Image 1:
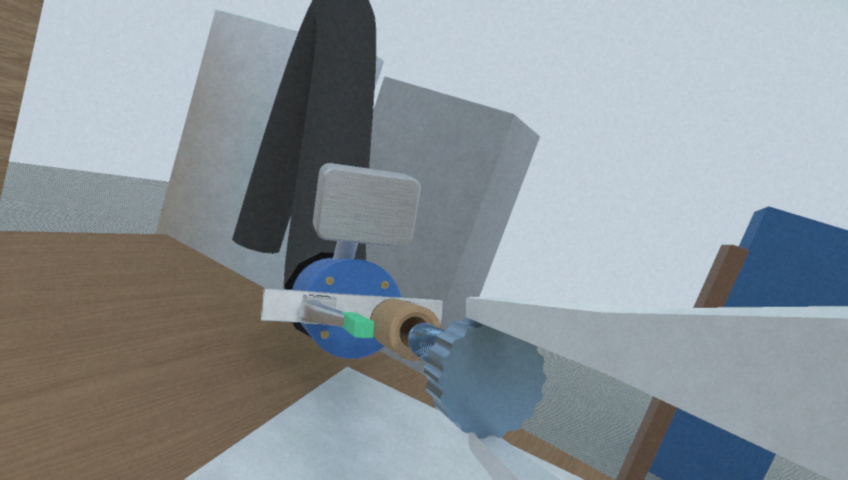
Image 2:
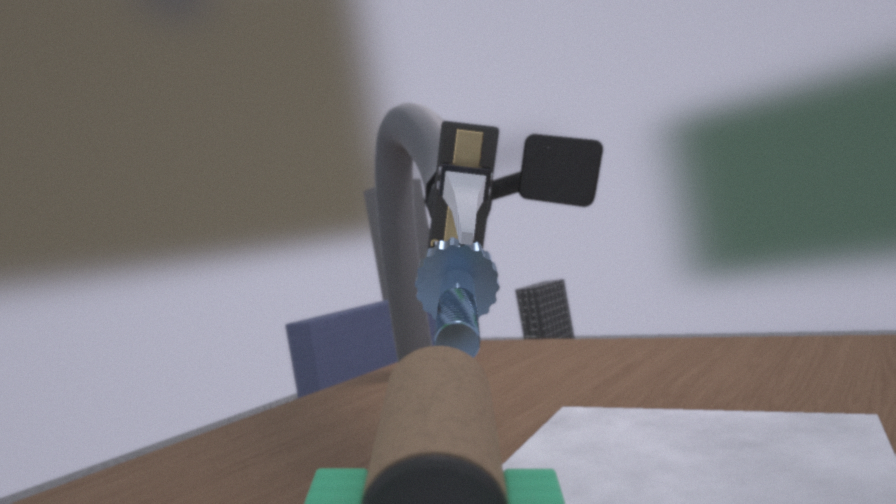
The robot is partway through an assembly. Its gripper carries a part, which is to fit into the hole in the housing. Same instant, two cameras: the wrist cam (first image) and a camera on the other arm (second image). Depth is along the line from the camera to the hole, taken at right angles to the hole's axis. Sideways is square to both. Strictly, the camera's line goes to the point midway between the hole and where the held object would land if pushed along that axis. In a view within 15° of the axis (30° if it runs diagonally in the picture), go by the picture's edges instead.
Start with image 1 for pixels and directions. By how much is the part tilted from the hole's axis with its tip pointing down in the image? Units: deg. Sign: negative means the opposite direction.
-1
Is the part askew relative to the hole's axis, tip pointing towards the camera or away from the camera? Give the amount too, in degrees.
Away, 1°
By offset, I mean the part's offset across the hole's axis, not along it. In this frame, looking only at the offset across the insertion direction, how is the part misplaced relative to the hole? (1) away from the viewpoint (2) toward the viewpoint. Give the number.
2
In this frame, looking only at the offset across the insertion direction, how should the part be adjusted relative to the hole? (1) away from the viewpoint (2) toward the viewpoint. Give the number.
1
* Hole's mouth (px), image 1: (416, 333)
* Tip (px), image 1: (423, 339)
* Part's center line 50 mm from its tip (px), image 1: (481, 372)
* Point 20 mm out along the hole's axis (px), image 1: (433, 341)
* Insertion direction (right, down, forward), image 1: [-0.31, 0.02, 0.95]
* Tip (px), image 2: (457, 343)
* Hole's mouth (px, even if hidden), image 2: (438, 392)
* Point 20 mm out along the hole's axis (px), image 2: (440, 348)
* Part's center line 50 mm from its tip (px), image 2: (457, 282)
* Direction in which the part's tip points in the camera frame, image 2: [-0.02, 0.25, -0.97]
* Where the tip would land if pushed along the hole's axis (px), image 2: (459, 389)
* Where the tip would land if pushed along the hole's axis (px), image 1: (405, 330)
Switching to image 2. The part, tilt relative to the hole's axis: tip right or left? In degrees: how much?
Left, 1°
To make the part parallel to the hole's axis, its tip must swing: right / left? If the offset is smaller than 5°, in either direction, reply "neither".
neither
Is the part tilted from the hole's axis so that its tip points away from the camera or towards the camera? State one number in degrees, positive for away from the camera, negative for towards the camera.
-1
